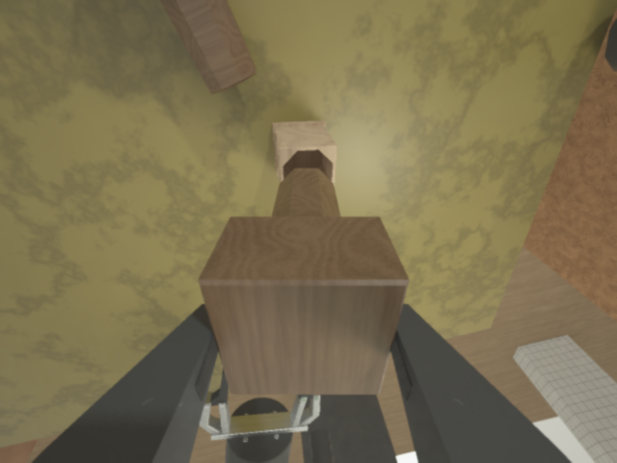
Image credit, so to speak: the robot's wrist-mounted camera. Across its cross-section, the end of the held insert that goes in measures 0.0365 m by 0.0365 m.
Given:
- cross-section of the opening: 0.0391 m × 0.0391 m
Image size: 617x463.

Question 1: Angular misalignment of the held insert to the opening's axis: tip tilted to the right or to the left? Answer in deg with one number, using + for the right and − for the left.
+7
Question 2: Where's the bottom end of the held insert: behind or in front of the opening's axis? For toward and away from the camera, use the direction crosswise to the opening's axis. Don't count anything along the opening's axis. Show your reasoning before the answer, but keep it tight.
Tip at (306, 193), opening at (308, 174)
Gap along the axis ≈ 30.8 mm
Pushed straight in, it lands at (301, 174)
Its miss has a component of 2.1 px toward the viewer
Scale that way ≈ 1.18 px/mm
Offset = 2.1 / 1.18 = 1.8 mm
=> in front
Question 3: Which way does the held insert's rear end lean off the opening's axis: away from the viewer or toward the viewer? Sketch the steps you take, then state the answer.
Tip at (306, 193)
50 mm back along its center line: (306, 231)
If it were straight, that would be at (319, 237)
The difference has a component of 8.6 px toward the viewer
At about 1.47 px/mm, that's 8.6 / 1.47 = 5.9 mm
Its rear end leans asin(5.9 / 50) = 7° that way, so its tip points away from the viewer
=> toward
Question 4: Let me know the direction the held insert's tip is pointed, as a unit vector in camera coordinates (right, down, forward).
[0.00, -0.53, 0.85]
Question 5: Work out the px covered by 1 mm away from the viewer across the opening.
1.2
